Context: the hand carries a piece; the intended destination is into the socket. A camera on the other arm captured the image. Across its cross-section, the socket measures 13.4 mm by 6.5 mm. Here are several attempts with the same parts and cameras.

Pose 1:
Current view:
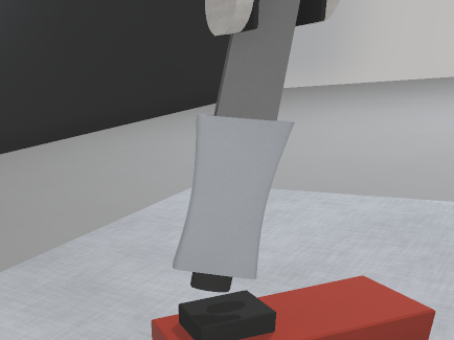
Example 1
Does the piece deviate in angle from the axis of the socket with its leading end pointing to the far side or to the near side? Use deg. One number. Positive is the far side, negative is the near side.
-4
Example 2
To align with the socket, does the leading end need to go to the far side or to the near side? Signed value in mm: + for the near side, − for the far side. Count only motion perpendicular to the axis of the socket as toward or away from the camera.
-2
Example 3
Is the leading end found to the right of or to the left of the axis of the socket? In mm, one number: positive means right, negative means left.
-5

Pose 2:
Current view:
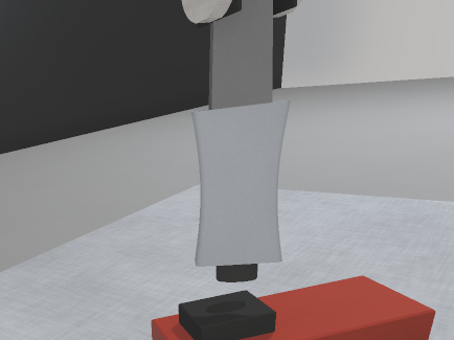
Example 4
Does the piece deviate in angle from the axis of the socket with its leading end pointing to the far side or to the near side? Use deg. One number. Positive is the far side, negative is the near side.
-4
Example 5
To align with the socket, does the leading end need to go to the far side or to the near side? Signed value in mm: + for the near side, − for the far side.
0
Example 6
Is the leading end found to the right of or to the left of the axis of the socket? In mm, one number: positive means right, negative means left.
3

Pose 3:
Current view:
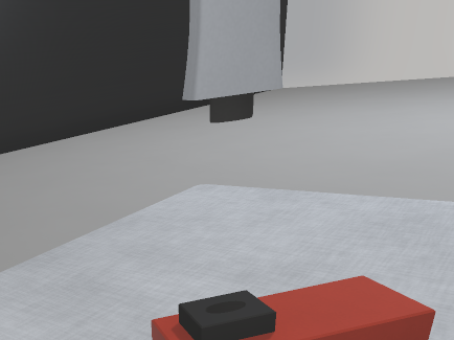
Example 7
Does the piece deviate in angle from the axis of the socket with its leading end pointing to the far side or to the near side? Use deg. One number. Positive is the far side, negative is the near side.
0
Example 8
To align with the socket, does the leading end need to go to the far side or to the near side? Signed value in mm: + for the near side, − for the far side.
0
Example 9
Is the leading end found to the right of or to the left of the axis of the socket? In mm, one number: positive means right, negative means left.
0

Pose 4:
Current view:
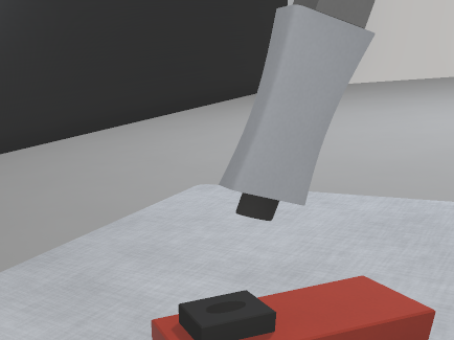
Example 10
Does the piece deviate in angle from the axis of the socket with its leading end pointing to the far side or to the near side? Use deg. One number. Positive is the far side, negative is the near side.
-10
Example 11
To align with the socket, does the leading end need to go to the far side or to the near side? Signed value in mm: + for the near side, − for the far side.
0
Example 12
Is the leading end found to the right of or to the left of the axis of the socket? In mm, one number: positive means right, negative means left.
7

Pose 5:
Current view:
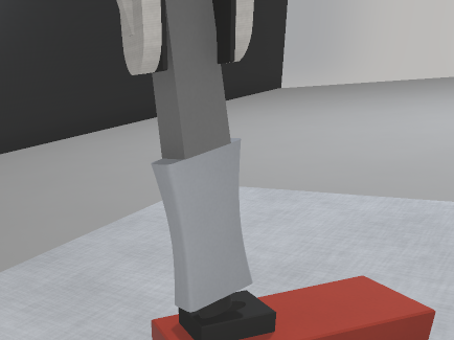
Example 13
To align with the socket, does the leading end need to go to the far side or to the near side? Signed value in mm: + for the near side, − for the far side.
-4
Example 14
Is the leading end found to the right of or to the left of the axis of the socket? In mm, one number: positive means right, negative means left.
-3
